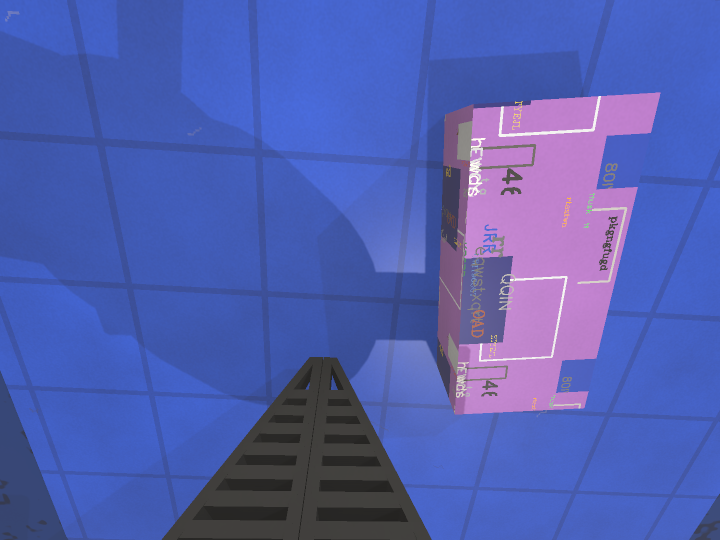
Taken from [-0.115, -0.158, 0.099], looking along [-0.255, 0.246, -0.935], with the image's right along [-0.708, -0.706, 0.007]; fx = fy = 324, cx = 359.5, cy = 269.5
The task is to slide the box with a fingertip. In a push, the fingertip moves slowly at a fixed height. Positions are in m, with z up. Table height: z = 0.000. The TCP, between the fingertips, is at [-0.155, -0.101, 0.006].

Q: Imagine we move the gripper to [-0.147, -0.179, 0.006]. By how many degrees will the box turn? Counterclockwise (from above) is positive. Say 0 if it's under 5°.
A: -14

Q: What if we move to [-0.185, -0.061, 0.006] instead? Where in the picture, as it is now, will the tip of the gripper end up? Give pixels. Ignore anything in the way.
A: [308, 465]

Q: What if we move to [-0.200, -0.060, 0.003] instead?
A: [335, 479]

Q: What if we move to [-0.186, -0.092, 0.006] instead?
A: [368, 424]
